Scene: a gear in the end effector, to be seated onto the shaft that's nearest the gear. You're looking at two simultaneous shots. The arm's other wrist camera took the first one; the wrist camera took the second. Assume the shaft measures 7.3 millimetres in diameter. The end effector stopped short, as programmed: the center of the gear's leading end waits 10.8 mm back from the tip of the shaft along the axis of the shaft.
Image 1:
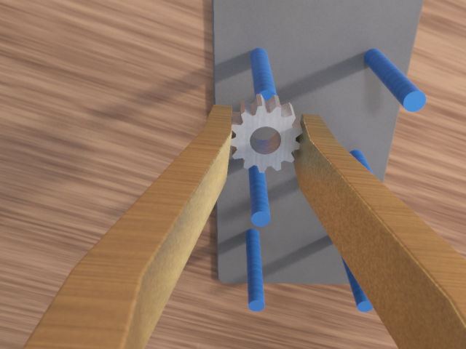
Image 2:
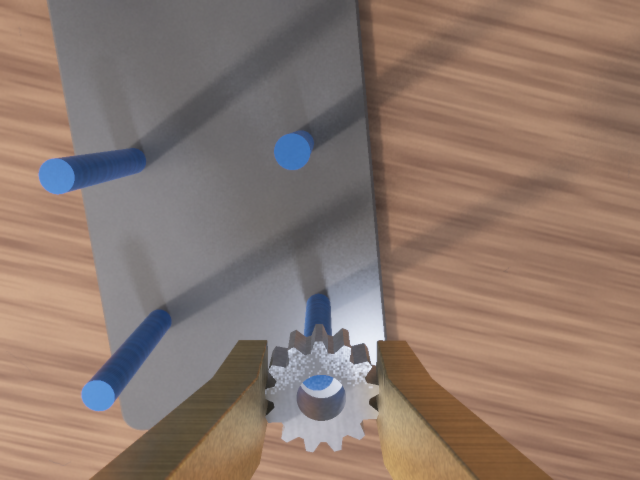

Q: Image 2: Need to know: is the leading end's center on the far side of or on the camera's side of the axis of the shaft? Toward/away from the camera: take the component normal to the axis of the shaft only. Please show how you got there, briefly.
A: Image 2: leading end at [321, 376], shaft at [317, 375]
Image 1: leading end at [263, 127], shaft at [266, 100]
Let g be the gap along the axis, d the offset away from image 2's camera, and s the offset to the right in image 2
s ≈ 0.9 mm
In image 2 it looks 0.3 mm out along the axis: 0.41 g + 0.91 d - 0.01 s = 0.3
In image 1 it looks 7.8 mm out along the axis: 0.38 g - 0.88 d - 0.29 s = 7.8
Solving: g = 10.8 mm, d = -4.5 mm
Final answer: camera's side
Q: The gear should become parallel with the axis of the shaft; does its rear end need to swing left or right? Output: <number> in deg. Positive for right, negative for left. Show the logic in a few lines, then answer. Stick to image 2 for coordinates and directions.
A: Leading end at [321, 376]
10 mm back along its center line: [321, 399]
If it were straight, that would be at [321, 399]
The difference has a component of 0.0 px left
At about 5.49 px/mm, that's 0.0 / 5.49 = 0.0 mm
Its rear end leans asin(0.0 / 10) = 0° that way
Final answer: 0
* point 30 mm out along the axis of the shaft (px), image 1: [273, 143]
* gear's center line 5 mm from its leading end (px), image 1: [264, 134]
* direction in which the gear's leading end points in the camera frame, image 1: [0.00, -0.52, 0.85]
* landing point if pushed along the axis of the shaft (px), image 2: [321, 355]
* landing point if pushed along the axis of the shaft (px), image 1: [261, 113]
